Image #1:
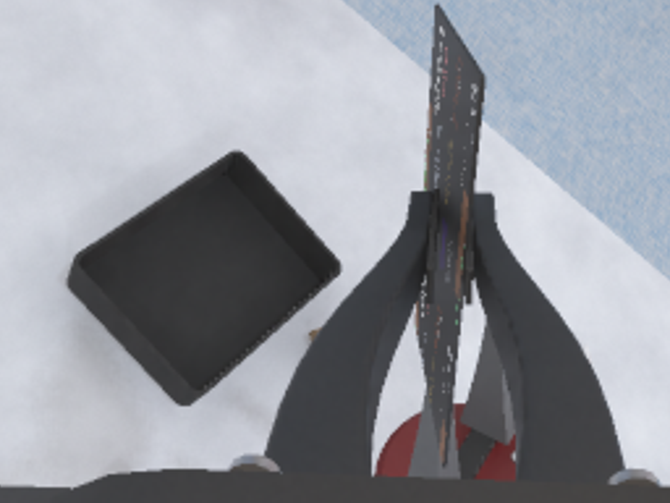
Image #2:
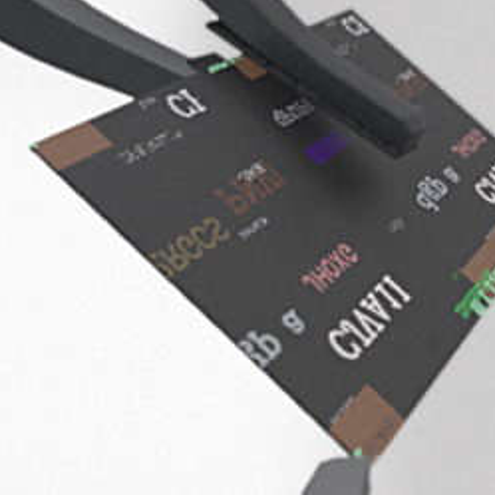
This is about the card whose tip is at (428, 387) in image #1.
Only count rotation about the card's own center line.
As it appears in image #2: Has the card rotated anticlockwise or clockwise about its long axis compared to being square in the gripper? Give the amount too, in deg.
clockwise, 10 degrees
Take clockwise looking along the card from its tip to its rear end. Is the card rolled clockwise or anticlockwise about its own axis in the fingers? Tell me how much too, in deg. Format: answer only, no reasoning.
clockwise, 10 degrees
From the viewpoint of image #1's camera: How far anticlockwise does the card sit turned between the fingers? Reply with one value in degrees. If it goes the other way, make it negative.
10
